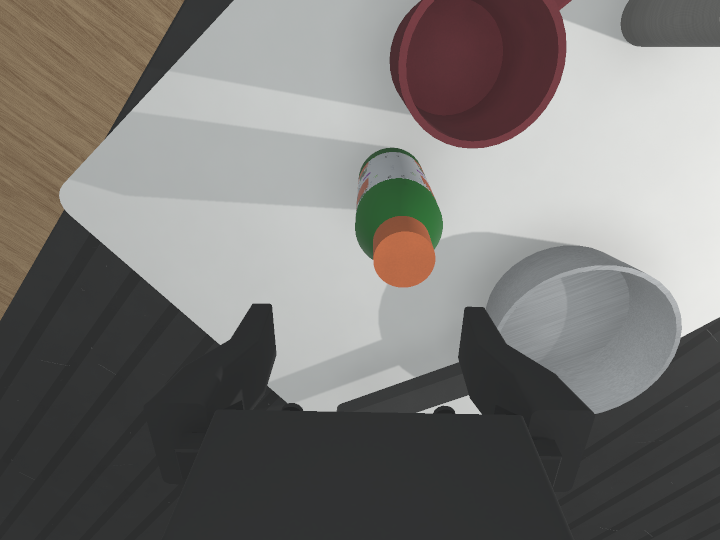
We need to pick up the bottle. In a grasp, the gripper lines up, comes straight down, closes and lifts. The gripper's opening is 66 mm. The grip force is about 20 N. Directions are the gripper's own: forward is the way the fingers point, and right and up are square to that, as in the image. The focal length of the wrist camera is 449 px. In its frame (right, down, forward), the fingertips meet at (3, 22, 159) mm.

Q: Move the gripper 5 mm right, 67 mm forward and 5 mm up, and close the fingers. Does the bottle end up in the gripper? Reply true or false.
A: true

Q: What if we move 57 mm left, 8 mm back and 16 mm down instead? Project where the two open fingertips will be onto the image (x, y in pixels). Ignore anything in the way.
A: (113, 378) and (299, 381)

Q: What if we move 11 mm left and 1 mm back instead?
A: (243, 331) and (430, 334)

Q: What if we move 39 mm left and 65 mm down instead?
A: (194, 458) and (351, 461)

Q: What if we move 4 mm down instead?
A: (275, 339) and (459, 342)

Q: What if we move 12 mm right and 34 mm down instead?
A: (311, 403) and (482, 406)

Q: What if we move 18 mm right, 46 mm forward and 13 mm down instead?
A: (333, 297) and (478, 299)

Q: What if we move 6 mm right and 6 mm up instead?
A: (290, 315) and (481, 318)

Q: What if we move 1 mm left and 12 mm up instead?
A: (268, 301) and (461, 304)
